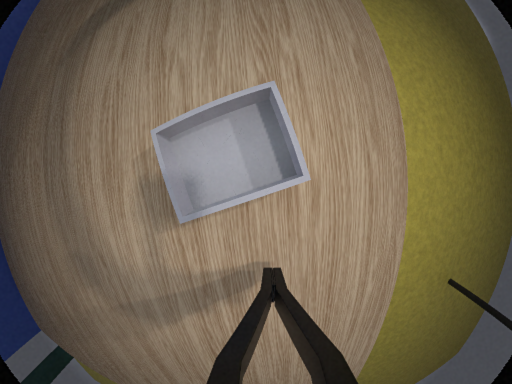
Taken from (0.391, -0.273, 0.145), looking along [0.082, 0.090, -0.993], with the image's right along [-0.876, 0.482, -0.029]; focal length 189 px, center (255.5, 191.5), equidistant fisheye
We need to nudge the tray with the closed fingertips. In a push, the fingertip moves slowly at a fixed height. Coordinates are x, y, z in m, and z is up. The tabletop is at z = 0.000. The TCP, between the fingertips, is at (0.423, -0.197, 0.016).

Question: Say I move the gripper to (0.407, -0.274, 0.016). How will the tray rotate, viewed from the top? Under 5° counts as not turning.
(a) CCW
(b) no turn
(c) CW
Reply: b

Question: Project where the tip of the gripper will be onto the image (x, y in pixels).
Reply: (240, 179)

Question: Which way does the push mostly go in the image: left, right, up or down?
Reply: up

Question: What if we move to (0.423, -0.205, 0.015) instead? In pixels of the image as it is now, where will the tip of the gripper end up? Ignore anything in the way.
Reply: (267, 268)
